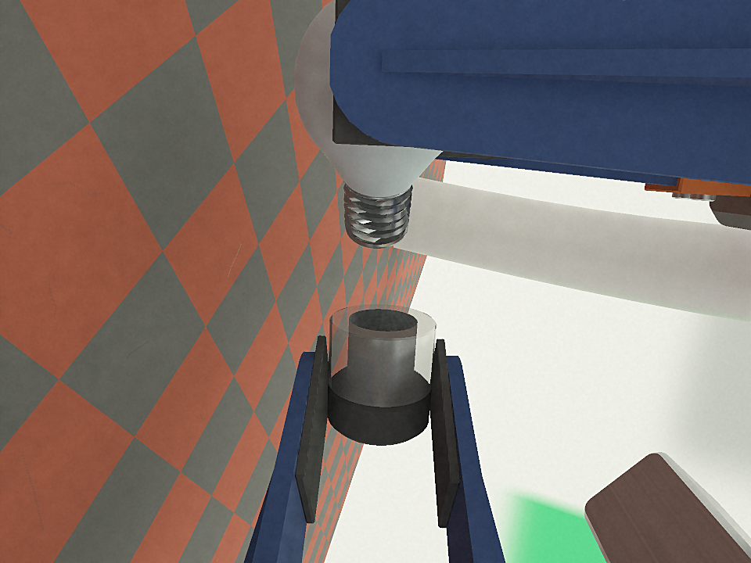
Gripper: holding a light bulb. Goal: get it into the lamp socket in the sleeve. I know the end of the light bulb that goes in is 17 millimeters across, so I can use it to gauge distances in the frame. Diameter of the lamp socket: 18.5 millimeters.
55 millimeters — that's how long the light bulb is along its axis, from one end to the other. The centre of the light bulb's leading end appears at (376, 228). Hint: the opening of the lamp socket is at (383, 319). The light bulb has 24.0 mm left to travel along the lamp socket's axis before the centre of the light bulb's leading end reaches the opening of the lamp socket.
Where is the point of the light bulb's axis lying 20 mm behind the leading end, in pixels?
(379, 163)
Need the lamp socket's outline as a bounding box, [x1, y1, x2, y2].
[348, 309, 417, 331]
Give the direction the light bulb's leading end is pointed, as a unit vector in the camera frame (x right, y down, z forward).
[-0.03, 0.66, 0.75]
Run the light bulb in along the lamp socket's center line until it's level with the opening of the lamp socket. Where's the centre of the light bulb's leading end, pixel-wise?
(372, 314)
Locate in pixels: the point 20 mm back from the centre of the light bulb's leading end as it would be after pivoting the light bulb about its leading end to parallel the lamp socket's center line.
(380, 149)
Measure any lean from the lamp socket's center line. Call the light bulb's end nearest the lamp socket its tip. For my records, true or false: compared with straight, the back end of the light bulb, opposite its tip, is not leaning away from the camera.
True
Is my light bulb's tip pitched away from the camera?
Yes.
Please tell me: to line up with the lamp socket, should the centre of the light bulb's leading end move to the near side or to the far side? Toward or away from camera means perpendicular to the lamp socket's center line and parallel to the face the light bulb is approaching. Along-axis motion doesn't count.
Near side
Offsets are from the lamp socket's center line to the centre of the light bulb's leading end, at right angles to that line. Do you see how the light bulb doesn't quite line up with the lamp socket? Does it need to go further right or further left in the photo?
It needs to go further right.
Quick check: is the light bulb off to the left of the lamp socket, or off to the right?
It's off to the left.
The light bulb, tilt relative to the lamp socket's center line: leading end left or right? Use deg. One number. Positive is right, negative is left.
0
